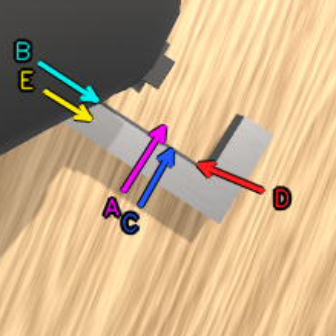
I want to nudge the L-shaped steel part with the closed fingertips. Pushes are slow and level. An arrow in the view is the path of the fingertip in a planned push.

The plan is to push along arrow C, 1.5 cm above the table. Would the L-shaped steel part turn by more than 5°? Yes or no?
No

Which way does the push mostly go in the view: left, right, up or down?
up
